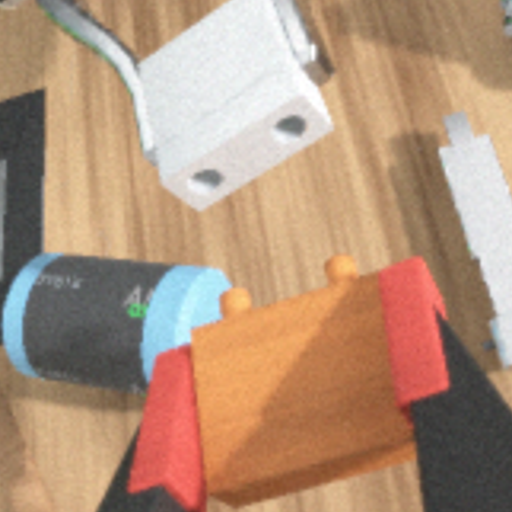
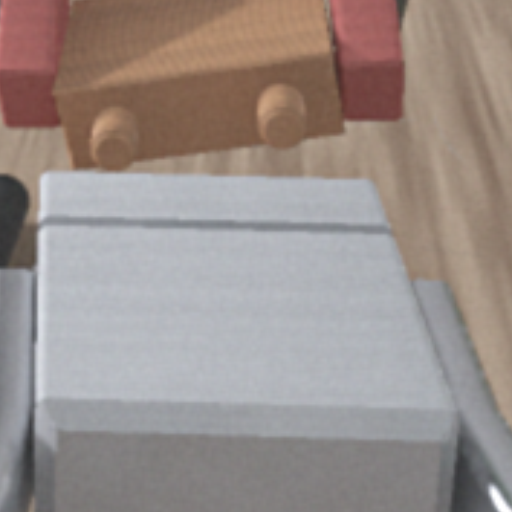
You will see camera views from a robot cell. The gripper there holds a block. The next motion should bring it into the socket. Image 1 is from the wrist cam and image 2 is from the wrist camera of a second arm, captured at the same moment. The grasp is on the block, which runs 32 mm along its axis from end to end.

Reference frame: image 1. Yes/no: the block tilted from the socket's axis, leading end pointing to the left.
no

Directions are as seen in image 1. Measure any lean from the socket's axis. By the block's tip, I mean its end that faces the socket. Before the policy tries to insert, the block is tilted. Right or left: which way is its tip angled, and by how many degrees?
Right, 5.1 degrees

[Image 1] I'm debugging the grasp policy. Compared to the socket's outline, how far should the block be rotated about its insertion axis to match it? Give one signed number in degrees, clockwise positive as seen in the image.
-13.1°

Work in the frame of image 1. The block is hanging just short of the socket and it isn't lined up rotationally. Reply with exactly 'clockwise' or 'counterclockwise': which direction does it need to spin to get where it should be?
counterclockwise

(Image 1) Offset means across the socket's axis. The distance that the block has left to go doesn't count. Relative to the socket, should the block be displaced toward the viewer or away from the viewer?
Toward the viewer

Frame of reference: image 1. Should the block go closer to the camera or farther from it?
Closer

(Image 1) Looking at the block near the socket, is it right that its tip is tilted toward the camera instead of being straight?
Yes

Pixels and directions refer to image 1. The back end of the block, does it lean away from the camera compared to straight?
Yes

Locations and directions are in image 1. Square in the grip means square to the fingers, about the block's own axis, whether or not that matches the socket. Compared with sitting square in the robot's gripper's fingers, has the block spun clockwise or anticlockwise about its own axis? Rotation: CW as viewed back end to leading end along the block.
clockwise
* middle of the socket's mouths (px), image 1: (247, 155)
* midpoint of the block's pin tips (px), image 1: (285, 277)
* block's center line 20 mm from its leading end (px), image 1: (308, 395)
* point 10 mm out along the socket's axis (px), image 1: (260, 199)
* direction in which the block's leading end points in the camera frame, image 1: [-0.18, -0.81, 0.56]
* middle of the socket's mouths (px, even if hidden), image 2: (205, 234)
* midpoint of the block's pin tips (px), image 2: (197, 142)
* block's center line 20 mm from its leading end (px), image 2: (199, 58)
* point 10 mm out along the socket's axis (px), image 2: (196, 177)
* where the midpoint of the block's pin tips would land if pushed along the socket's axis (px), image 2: (218, 271)
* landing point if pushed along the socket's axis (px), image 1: (252, 169)
